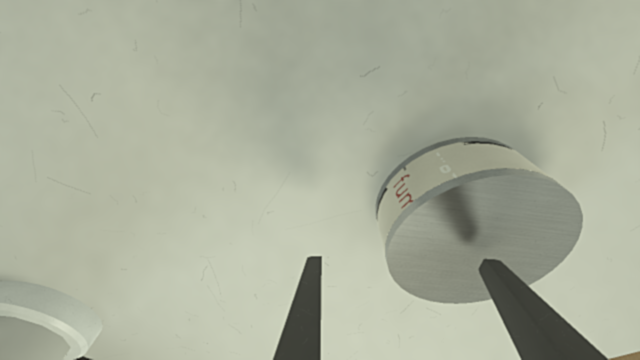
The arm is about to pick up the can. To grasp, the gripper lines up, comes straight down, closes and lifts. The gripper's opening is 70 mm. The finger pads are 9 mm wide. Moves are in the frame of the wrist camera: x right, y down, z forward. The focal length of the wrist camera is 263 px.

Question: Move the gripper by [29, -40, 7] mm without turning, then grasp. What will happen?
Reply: A finger hits the can on the way in.
